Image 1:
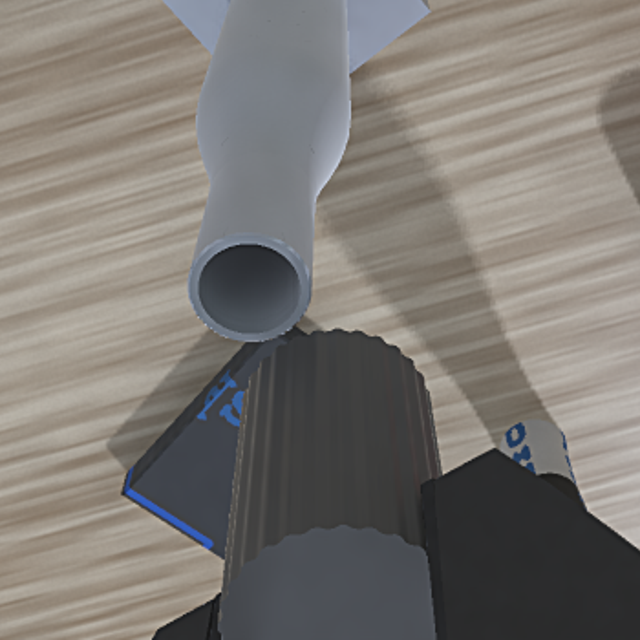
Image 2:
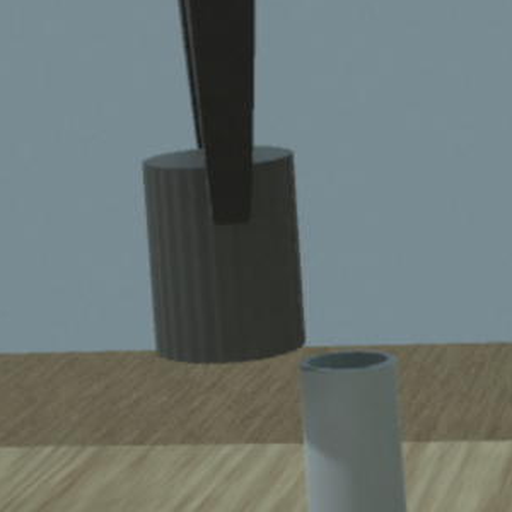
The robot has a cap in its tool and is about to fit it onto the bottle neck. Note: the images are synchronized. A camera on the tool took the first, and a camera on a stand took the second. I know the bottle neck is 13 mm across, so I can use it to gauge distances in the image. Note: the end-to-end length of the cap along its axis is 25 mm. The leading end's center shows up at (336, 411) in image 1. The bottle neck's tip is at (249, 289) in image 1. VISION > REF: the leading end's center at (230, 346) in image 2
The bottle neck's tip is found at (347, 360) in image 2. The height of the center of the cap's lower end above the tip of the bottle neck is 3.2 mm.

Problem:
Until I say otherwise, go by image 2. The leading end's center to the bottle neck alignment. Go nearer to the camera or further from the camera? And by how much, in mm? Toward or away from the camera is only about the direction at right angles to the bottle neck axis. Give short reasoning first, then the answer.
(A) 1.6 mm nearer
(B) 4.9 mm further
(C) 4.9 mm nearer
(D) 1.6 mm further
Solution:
Image 2: leading end at (230, 346), bottle neck at (347, 360)
Image 1: leading end at (336, 411), bottle neck at (249, 289)
Let g be the gap along the axis, d the offset away from image 2's camera, and s the offset to the right in image 2
s ≈ -15.2 mm
In image 2 it looks 2.7 mm out along the axis: 0.98 g + 0.2 d + 0.01 s = 2.7
In image 1 it looks 10.7 mm across the axis (right is positive): -0.78 d - 0.62 s = 10.7
Solving: g = 3.2 mm, d = -1.6 mm
Answer: D
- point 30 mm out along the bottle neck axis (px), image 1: (217, 518)
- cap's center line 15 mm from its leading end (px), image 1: (339, 525)
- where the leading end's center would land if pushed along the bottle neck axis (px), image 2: (232, 370)
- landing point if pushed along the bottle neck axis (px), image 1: (336, 390)

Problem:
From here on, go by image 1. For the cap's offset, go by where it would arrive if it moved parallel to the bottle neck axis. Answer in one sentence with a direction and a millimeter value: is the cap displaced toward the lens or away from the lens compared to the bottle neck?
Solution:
It is displaced 11.7 mm away from the lens.
